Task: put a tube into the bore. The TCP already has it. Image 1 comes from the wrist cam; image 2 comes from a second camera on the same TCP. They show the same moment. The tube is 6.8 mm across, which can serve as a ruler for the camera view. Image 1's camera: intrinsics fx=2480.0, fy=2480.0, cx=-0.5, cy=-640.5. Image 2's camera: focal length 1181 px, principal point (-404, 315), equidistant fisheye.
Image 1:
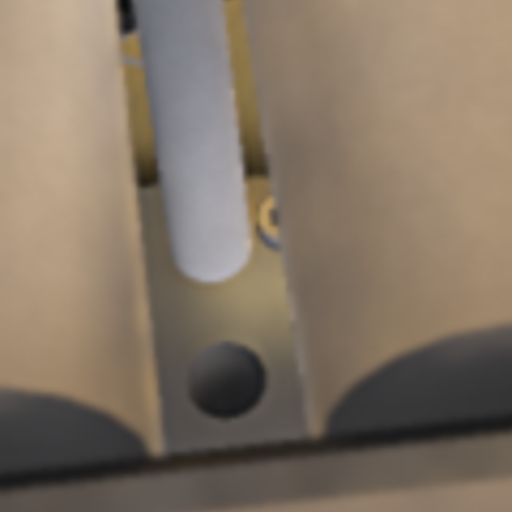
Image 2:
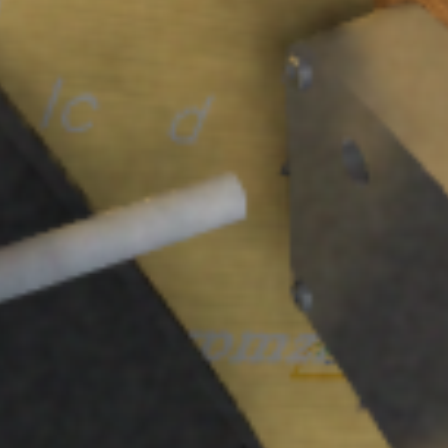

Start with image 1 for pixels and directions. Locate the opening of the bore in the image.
(226, 380)

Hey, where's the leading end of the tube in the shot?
(210, 244)

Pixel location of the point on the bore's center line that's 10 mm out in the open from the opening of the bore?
(211, 321)

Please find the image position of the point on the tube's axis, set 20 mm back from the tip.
(192, 106)

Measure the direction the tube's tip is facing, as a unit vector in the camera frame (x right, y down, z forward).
[0.13, 0.77, 0.62]

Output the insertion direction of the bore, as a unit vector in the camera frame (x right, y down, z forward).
[0.18, 0.77, 0.62]

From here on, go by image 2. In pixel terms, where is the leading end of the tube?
(235, 194)

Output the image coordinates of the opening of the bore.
(355, 163)

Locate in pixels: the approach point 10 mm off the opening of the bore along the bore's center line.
(296, 187)

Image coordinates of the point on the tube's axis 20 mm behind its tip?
(105, 239)

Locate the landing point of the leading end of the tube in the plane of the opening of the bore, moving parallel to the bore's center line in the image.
(348, 149)

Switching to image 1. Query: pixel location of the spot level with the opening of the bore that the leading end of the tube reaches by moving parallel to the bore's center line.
(238, 359)

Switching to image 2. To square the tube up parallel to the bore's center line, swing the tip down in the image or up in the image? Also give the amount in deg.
2 deg up

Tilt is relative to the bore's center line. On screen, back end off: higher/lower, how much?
Higher, 2°

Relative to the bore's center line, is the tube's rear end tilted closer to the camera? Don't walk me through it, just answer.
Yes

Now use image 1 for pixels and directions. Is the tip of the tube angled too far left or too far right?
Too far left

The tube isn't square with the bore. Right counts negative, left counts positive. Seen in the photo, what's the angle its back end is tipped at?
-3°
